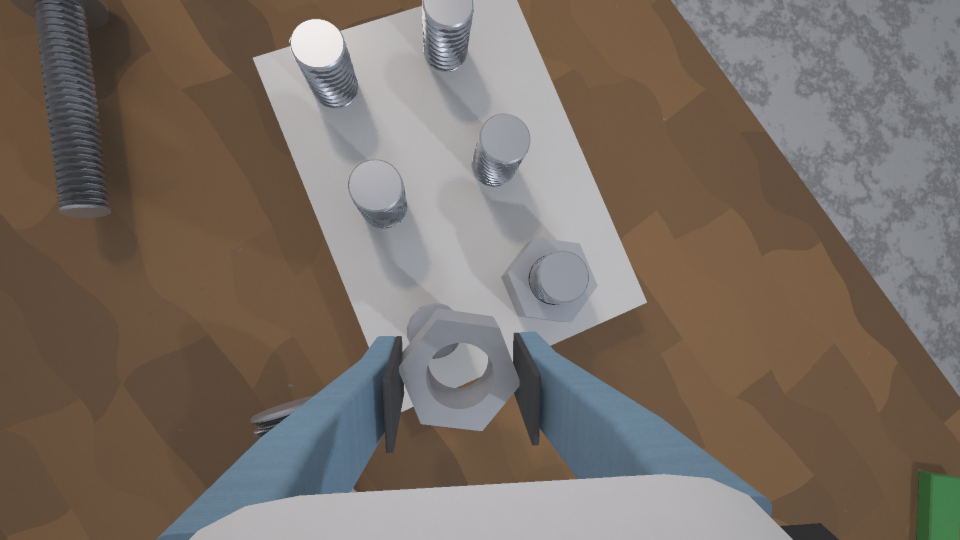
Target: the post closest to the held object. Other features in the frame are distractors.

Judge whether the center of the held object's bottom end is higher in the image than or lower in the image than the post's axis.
Lower
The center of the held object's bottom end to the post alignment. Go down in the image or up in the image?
Up
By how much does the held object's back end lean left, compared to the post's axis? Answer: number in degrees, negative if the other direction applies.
2
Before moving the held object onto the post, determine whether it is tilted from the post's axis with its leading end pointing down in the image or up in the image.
Up
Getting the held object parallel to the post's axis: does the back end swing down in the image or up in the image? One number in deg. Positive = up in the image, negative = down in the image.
11
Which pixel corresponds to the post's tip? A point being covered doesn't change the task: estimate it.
(435, 331)
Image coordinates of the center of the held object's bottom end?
(458, 358)
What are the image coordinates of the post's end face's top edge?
(435, 305)
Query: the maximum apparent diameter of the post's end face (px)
52
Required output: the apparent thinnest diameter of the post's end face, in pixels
51
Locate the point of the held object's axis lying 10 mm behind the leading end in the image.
(459, 368)
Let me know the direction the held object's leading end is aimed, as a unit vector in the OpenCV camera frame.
[-0.08, -0.11, 0.99]
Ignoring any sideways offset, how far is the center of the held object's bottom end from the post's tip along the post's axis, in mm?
Hard to tell from nearly end-on: roughly 1 to 18 mm. A look from the side would settle it.
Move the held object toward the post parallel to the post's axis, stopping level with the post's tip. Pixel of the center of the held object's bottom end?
(456, 356)
